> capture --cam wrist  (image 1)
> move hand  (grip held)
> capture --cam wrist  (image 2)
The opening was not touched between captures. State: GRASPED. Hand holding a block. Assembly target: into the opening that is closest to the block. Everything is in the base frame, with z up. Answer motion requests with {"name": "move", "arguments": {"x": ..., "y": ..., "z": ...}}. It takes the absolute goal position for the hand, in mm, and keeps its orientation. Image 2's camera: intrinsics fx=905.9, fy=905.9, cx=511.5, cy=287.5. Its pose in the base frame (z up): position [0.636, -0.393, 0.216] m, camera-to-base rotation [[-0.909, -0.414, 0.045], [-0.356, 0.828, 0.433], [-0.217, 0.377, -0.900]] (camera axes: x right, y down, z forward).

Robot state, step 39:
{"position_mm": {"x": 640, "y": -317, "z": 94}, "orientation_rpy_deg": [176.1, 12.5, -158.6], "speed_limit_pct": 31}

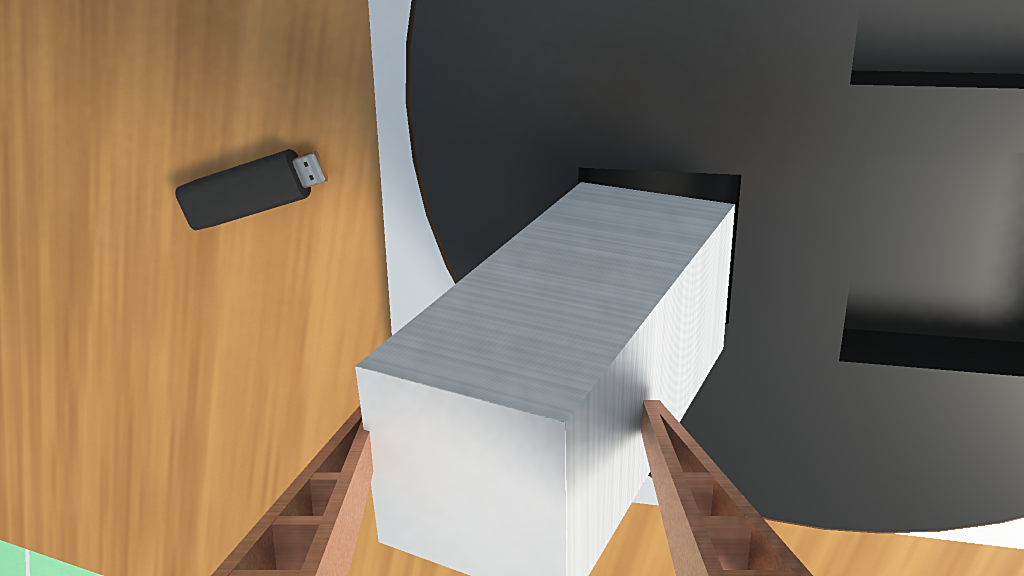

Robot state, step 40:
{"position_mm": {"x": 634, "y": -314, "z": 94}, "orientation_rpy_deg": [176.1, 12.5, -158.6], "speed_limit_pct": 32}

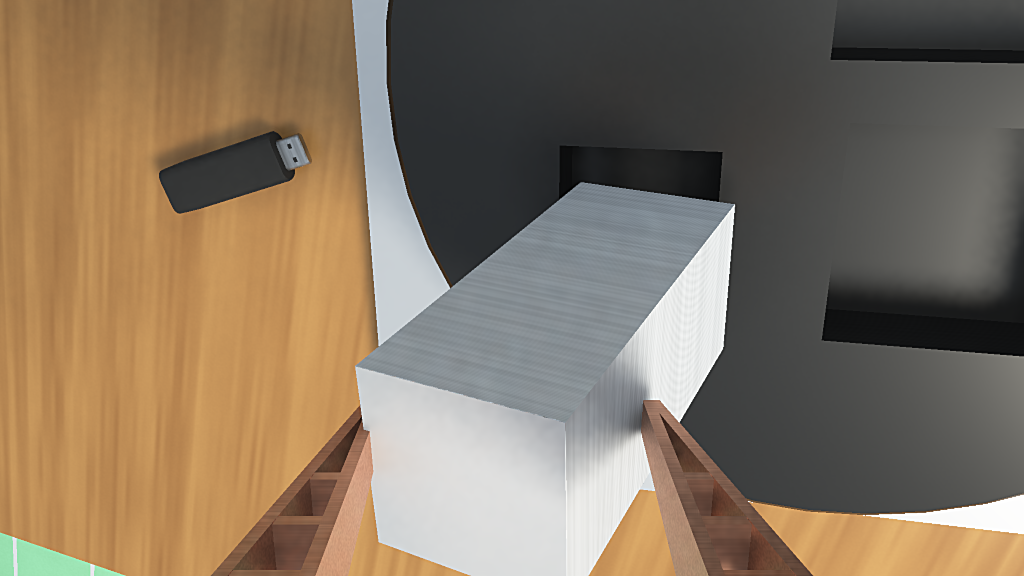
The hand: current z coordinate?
94 mm

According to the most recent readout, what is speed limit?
32%

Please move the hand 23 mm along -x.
{"name": "move", "arguments": {"x": 611, "y": -314, "z": 94}}
